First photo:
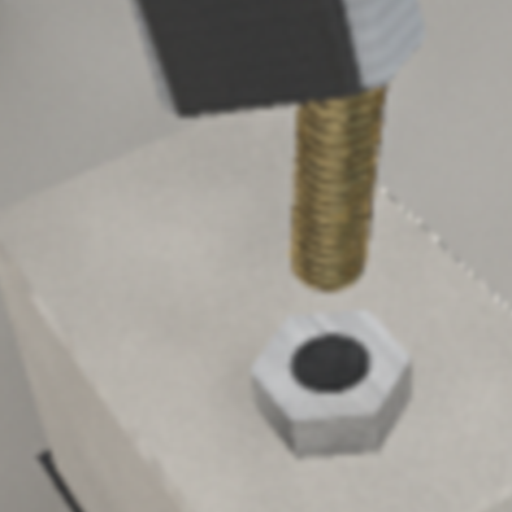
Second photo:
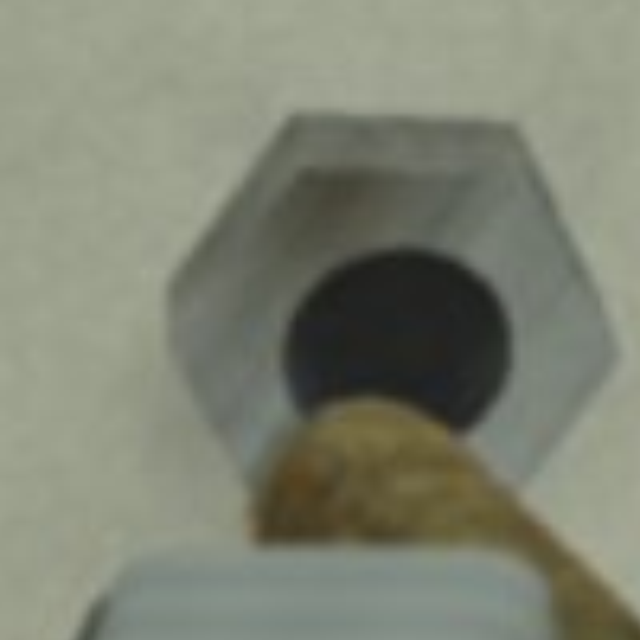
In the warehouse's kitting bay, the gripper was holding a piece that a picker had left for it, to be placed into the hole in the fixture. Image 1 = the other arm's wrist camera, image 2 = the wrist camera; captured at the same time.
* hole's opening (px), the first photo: x=330, y=363
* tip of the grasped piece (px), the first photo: x=327, y=262
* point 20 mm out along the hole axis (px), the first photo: x=315, y=220
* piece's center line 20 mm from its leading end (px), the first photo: x=338, y=134
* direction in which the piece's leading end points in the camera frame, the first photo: [-0.04, 0.56, 0.83]
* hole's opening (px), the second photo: x=398, y=354
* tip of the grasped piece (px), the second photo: x=359, y=507
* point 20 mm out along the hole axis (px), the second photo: x=442, y=596
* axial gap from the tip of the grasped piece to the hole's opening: 12 mm
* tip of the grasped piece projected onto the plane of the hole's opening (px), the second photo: x=339, y=363
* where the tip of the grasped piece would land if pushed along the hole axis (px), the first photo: x=336, y=348

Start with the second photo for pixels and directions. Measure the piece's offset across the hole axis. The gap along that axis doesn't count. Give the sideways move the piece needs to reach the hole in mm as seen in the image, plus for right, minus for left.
+2 mm

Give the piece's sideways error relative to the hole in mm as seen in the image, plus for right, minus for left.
-2 mm

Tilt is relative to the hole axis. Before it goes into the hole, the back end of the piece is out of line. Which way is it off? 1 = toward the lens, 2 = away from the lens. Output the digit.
1

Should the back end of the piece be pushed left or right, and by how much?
Left, 9.7°

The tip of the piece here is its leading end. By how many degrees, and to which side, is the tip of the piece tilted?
9.7° to the left

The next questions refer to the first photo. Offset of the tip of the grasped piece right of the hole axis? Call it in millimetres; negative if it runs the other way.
+1

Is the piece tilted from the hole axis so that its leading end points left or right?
left
